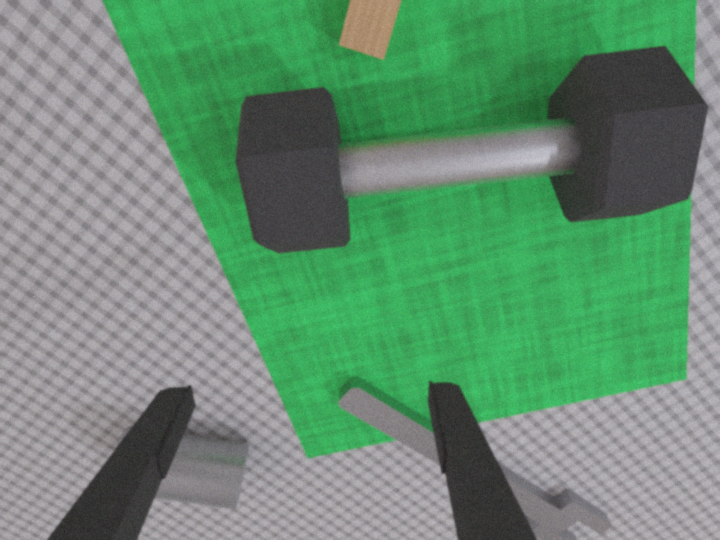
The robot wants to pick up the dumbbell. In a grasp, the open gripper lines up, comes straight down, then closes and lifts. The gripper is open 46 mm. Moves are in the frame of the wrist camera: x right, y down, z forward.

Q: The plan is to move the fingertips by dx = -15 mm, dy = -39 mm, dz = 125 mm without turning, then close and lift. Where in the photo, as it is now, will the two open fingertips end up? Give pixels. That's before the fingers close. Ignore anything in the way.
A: (254, 238) and (355, 236)

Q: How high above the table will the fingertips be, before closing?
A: 41 mm

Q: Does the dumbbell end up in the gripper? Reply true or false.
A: false

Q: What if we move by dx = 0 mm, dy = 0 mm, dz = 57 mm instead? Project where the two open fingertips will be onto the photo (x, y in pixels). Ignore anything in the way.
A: (255, 348) and (402, 346)

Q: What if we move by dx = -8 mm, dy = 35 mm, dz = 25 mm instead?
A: (197, 508) and (382, 505)
